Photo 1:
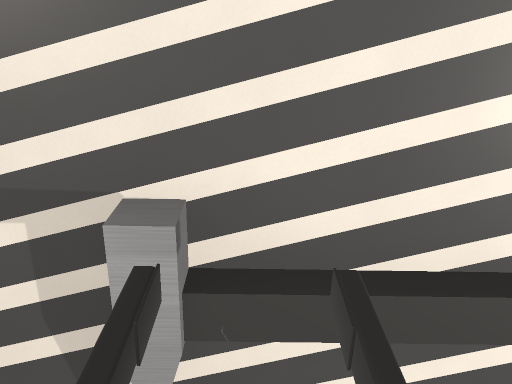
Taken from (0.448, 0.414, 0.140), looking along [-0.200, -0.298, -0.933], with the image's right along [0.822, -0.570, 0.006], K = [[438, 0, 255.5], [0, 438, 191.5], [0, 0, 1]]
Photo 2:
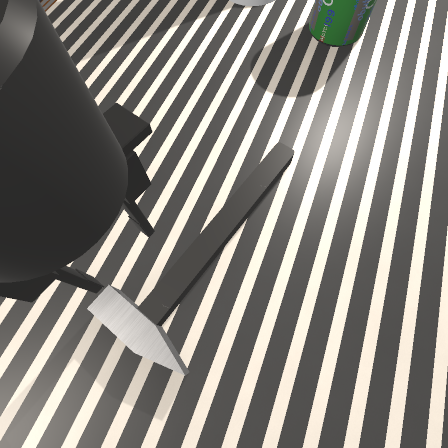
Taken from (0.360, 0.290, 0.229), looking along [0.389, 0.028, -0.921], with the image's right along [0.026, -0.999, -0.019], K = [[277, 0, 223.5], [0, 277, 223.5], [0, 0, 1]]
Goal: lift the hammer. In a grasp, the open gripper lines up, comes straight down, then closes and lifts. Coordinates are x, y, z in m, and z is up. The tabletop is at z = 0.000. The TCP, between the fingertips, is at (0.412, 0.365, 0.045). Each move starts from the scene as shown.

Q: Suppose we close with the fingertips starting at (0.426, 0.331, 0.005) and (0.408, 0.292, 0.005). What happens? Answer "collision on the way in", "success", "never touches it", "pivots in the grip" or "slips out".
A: pivots in the grip

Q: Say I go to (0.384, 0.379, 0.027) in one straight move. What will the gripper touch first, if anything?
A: Nothing

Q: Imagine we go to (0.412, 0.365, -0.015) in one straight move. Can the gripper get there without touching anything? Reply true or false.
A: false

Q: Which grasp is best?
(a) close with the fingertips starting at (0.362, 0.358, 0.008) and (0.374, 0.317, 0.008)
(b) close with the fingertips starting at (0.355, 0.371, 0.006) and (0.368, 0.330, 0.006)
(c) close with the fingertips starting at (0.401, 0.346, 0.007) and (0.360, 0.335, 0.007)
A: (b)

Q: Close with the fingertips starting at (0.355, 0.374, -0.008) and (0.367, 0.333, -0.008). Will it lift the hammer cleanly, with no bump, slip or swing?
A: No.

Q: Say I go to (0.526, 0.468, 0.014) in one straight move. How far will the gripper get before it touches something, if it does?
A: All the way
